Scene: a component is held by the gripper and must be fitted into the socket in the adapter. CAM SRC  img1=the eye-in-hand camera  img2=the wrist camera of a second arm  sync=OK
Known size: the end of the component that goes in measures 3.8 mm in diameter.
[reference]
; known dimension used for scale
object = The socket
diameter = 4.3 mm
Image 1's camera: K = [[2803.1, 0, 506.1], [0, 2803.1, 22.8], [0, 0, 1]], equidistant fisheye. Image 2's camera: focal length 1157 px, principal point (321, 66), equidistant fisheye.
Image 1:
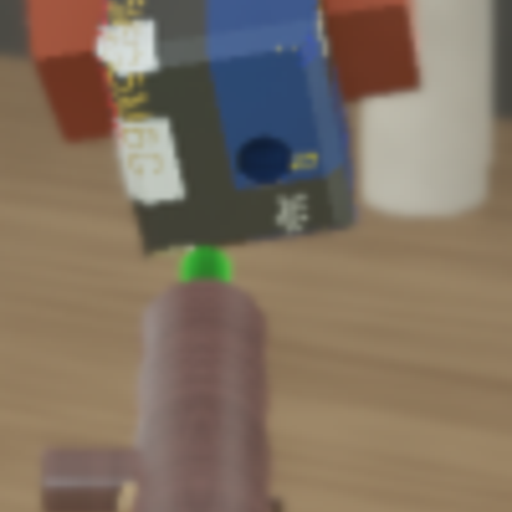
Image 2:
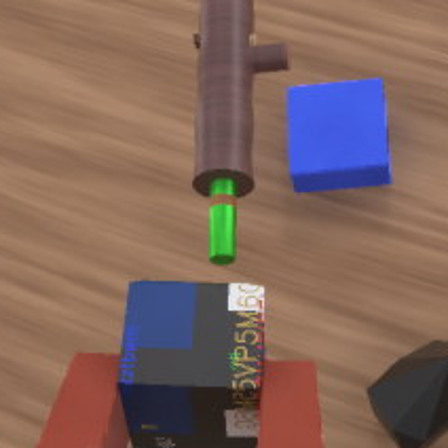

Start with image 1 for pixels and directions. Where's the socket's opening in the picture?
(264, 161)

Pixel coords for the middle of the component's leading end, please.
(205, 269)

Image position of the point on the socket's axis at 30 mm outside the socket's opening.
(265, 385)

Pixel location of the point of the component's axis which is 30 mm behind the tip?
(202, 452)

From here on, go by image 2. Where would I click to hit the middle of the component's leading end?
(222, 259)

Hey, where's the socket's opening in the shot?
(181, 321)

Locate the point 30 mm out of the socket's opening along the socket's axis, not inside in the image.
(197, 151)

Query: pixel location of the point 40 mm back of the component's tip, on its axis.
(226, 33)

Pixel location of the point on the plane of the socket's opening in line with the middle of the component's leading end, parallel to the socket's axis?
(217, 328)

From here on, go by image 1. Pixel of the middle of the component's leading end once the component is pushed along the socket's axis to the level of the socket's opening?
(208, 189)

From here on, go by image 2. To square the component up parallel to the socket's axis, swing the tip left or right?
left

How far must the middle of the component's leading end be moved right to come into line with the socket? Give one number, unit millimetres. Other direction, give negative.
-5

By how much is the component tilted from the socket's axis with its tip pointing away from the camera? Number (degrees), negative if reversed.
9

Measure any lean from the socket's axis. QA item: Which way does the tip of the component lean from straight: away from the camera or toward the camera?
The tip leans 9° away from the camera.
